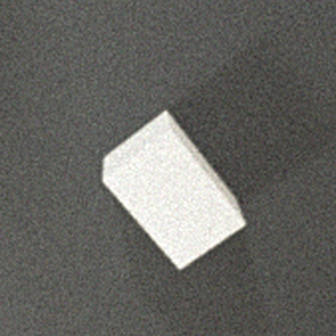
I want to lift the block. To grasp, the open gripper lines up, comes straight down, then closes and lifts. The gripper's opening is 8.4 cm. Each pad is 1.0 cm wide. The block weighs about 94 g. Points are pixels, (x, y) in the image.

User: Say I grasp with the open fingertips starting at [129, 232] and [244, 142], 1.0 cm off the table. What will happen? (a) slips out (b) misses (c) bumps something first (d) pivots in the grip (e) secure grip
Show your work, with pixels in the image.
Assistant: Way in: clear.
The fingers overlap it by 2.5 cm from their tips.
Width at the pads: 4.3 cm
Once gripped, the pads press on it head-on.
Weight: about 94 g
Center of mass: [173, 189], 0.7 cm horizontally from the middle of where it's gripped
The pads can hold that.
Answer: e
